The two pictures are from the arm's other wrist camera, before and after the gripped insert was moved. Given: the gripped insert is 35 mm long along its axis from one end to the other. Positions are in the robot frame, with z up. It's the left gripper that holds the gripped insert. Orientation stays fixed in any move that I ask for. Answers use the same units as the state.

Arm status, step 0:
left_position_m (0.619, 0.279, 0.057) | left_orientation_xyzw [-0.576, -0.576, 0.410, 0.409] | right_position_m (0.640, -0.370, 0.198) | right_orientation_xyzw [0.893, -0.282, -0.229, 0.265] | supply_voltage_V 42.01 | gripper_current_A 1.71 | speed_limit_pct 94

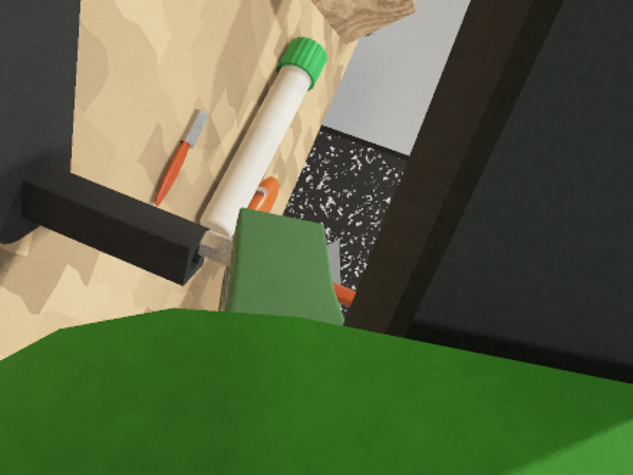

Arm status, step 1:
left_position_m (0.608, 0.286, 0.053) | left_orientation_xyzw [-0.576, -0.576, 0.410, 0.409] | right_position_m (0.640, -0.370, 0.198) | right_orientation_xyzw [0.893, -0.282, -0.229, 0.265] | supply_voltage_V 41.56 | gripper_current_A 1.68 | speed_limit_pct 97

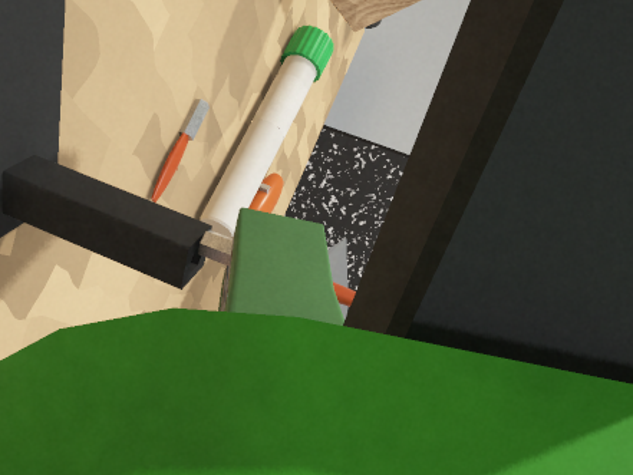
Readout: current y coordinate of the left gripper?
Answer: 0.286
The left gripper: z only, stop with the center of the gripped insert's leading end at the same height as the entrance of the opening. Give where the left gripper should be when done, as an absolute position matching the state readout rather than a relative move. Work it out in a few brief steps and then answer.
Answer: Now at (0.608, 0.286, 0.053)
Move by (0.000, 0.000, -0.001)
x: 0.608 + 0.000 = 0.608
y: 0.286 + 0.000 = 0.286
z: 0.053 - 0.001 = 0.052
So: (0.608, 0.286, 0.052)
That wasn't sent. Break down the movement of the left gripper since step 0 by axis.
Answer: (-0.011, 0.007, -0.004)
